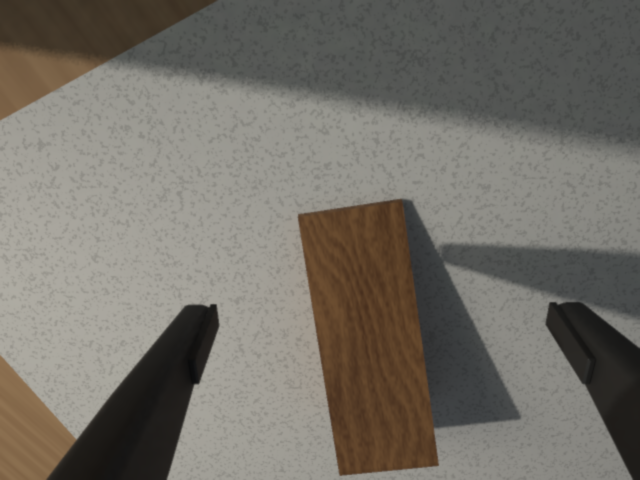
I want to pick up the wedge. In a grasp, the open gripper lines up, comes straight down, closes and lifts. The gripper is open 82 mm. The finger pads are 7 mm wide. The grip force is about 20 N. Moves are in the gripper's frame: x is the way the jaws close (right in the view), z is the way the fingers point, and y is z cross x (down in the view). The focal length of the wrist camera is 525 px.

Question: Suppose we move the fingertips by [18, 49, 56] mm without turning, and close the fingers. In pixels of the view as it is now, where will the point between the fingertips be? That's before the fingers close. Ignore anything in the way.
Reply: [412, 340]

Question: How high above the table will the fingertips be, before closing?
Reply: 7 mm

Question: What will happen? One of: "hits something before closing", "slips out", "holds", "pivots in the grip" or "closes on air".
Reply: holds

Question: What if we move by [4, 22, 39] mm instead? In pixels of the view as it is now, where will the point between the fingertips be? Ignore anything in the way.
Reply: [383, 303]

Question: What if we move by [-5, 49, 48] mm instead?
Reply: [353, 352]

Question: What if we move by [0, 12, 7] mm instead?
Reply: [377, 335]

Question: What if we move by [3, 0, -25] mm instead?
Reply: [405, 381]

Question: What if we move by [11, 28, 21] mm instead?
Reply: [407, 350]

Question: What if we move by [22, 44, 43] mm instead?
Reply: [429, 348]

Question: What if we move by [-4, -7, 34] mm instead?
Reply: [358, 230]
